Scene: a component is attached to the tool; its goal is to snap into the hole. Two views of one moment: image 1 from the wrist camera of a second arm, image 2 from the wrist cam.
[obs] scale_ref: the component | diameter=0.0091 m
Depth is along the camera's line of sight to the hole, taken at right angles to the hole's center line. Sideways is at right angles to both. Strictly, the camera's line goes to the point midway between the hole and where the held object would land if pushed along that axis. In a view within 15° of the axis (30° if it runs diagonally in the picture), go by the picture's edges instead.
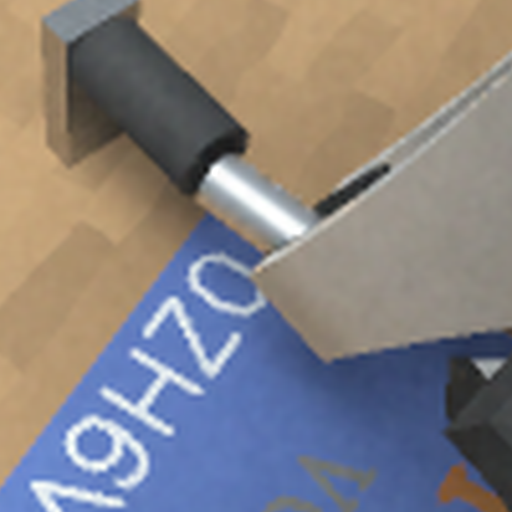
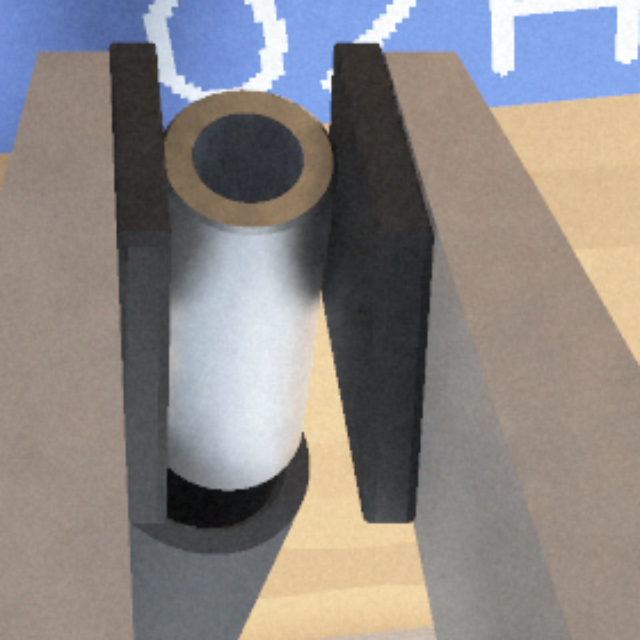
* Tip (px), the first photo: (217, 178)
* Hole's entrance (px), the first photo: (215, 162)
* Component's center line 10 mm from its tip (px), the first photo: (271, 218)
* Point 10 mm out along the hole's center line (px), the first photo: (262, 208)
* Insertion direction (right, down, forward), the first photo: [-0.61, -0.65, 0.46]
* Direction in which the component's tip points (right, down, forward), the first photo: [-0.72, -0.56, 0.40]
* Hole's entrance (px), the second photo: (201, 450)
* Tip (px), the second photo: (224, 418)
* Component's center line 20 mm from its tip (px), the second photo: (242, 215)
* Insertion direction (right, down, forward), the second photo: [-0.16, 0.69, 0.70]
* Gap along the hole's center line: 1.7 mm
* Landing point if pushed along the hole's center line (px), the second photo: (218, 434)
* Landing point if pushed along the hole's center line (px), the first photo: (209, 170)
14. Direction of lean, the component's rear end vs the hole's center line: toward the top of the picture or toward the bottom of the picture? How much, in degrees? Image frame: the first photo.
Up, 8.0°
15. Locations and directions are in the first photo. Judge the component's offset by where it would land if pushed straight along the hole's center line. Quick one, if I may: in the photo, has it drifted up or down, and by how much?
Down, 1.5 mm
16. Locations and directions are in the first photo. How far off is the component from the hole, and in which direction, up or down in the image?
1.5 mm down
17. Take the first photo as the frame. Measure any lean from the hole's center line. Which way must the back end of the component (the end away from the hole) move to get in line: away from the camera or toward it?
Toward it
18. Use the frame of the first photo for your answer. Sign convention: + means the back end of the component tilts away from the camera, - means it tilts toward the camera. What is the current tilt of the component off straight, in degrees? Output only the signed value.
+4.3
